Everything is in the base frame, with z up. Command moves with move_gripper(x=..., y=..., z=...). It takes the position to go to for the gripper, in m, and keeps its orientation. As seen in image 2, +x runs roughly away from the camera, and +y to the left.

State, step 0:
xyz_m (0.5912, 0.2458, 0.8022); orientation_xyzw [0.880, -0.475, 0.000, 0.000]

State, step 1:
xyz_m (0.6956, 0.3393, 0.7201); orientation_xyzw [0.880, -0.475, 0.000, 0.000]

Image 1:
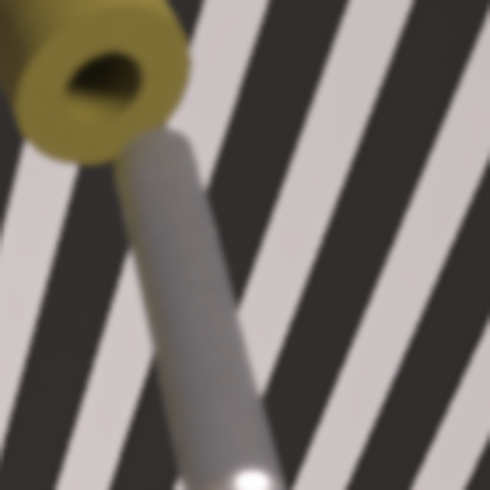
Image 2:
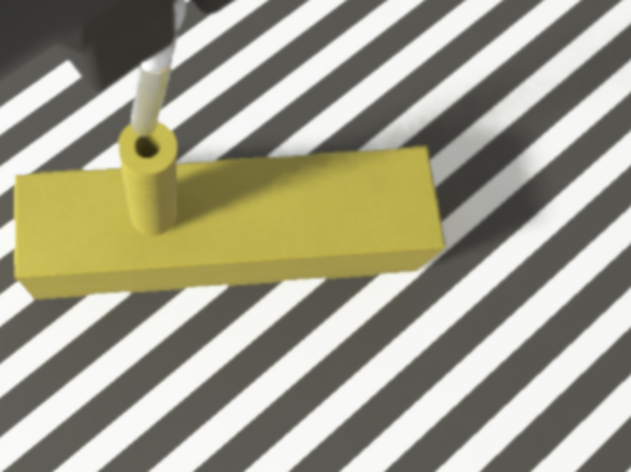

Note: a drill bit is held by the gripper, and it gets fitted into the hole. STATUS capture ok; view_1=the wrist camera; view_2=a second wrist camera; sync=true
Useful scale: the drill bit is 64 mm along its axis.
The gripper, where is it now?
(0.6956, 0.3393, 0.7201)

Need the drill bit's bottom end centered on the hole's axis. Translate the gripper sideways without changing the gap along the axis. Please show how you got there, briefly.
Now at (0.6956, 0.3393, 0.7201)
Move by (-0.0012, -0.0002, 0.0000)
x: 0.6956 - 0.0012 = 0.6944
y: 0.3393 - 0.0002 = 0.3391
z: 0.7201 + 0.0000 = 0.7201
Answer: move_gripper(x=0.6944, y=0.3391, z=0.7201)
